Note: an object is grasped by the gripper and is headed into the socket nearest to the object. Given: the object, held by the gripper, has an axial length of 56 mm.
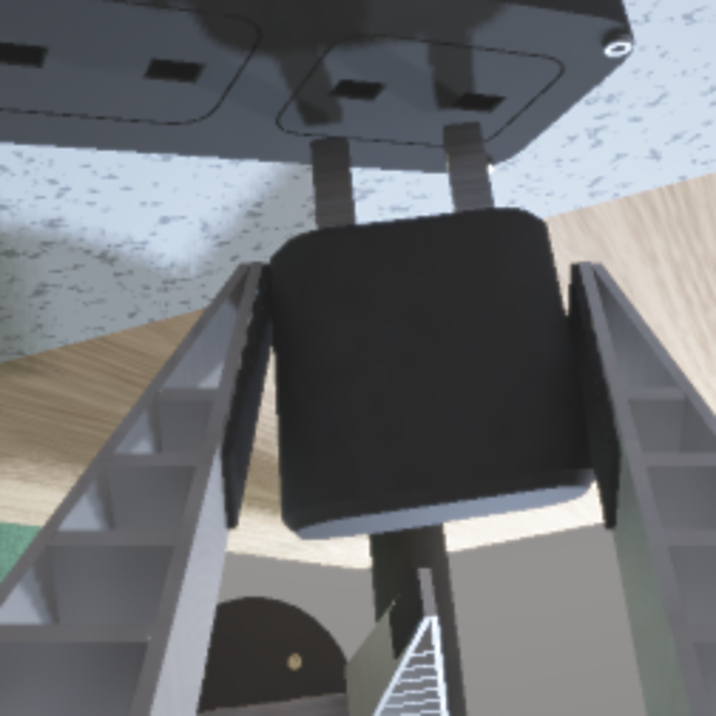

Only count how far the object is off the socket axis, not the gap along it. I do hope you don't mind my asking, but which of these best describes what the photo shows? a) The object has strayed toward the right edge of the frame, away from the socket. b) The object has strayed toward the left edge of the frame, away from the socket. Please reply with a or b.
b
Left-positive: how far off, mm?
4.8 mm
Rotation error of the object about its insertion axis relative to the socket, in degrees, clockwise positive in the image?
-25
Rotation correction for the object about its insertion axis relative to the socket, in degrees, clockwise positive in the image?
+25
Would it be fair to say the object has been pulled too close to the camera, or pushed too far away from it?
pushed
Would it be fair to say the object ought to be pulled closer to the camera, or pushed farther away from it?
pulled
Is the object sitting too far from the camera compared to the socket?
Yes
